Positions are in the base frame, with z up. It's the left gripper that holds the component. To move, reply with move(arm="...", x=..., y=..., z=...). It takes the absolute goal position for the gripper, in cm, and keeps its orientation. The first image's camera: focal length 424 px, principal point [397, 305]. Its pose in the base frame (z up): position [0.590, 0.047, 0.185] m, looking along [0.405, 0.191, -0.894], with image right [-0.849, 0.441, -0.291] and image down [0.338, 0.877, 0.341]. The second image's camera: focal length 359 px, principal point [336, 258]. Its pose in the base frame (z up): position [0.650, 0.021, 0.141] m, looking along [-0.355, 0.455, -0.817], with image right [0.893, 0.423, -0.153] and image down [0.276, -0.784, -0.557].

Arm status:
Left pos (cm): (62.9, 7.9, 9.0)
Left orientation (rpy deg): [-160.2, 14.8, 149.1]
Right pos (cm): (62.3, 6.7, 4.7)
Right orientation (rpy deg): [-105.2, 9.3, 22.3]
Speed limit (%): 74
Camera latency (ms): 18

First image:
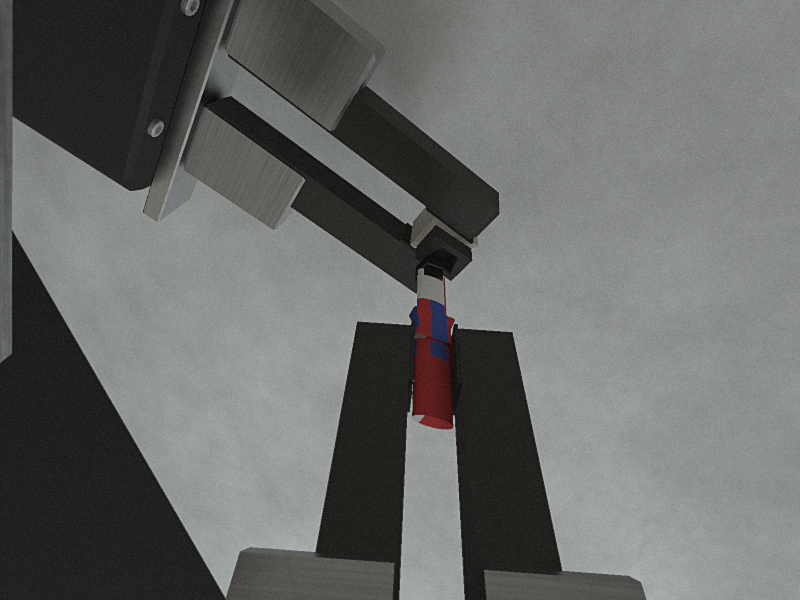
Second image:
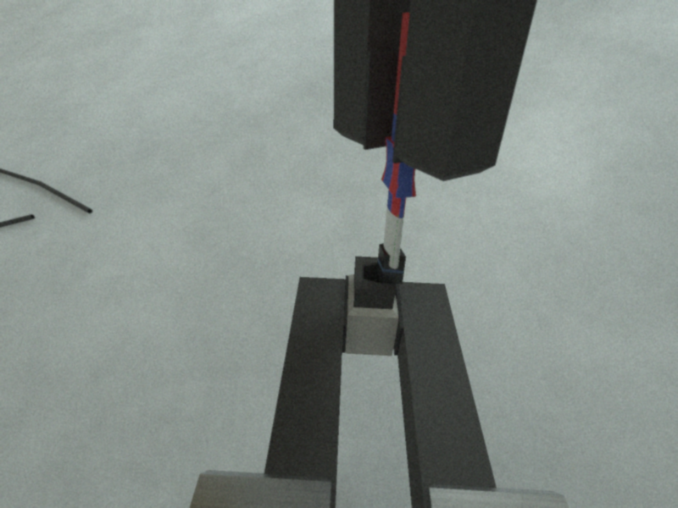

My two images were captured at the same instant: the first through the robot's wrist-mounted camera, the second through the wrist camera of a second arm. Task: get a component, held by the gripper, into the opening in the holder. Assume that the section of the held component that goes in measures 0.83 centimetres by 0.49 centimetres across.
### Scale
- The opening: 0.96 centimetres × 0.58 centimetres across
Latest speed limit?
74%
